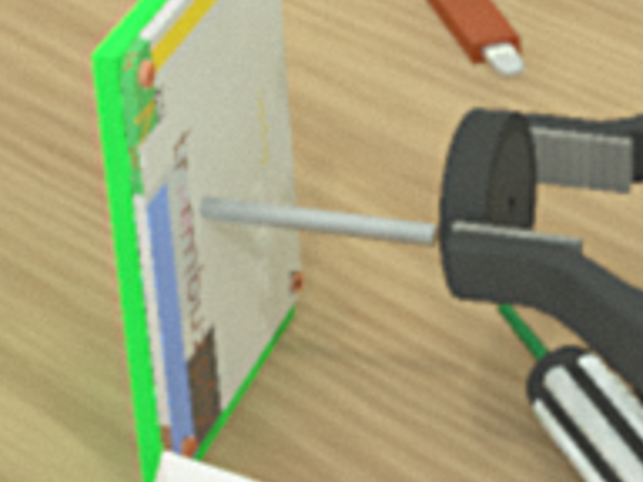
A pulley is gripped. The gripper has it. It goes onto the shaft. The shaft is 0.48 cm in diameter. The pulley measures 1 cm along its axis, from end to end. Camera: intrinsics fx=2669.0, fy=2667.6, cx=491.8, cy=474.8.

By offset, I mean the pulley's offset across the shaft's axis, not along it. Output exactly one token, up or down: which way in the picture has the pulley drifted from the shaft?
up
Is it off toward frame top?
Yes
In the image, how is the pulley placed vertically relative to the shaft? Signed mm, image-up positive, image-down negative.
+7.3 mm
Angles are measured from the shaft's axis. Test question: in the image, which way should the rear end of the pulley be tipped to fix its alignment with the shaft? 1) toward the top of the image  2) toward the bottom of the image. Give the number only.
2
